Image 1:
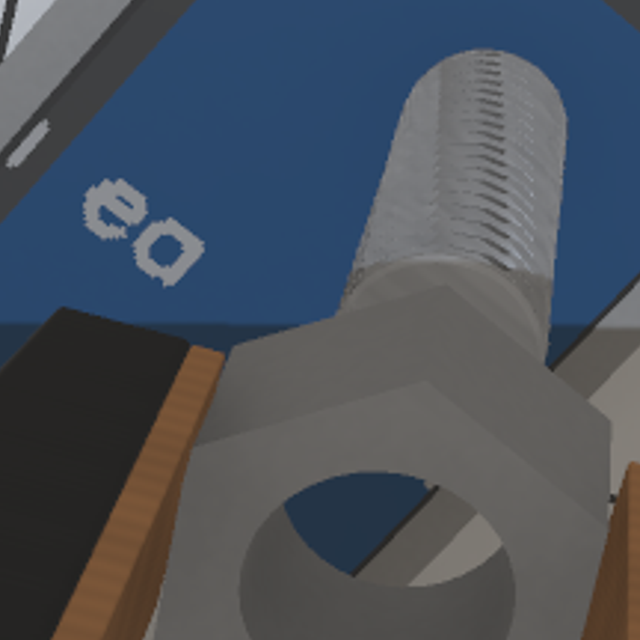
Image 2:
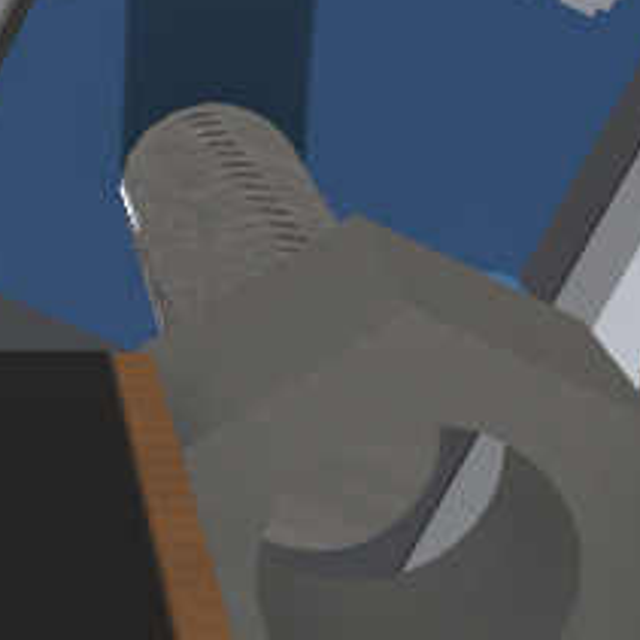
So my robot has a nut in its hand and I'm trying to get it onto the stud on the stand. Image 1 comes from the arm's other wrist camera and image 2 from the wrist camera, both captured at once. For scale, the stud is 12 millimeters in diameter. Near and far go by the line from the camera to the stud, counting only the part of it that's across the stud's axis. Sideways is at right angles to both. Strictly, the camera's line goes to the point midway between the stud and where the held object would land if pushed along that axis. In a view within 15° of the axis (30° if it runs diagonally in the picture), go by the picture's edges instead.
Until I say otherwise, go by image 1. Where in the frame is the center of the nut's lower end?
(403, 477)

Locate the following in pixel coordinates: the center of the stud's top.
(437, 355)

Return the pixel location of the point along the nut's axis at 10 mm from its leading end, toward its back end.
(378, 592)

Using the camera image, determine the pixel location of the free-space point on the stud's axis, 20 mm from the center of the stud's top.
(392, 568)

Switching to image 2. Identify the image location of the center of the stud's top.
(321, 444)

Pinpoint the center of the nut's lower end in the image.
(360, 449)

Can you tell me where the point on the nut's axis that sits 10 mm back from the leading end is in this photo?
(417, 572)

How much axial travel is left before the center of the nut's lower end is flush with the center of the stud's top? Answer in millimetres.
7 mm

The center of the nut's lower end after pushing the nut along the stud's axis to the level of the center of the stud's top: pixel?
(327, 378)

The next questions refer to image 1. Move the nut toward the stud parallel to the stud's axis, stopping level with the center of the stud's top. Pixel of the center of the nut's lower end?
(418, 409)

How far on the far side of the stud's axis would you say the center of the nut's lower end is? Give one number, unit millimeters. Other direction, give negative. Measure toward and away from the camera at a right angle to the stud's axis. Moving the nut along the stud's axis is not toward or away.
3

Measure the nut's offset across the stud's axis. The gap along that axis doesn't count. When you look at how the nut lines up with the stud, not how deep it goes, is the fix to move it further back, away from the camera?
No
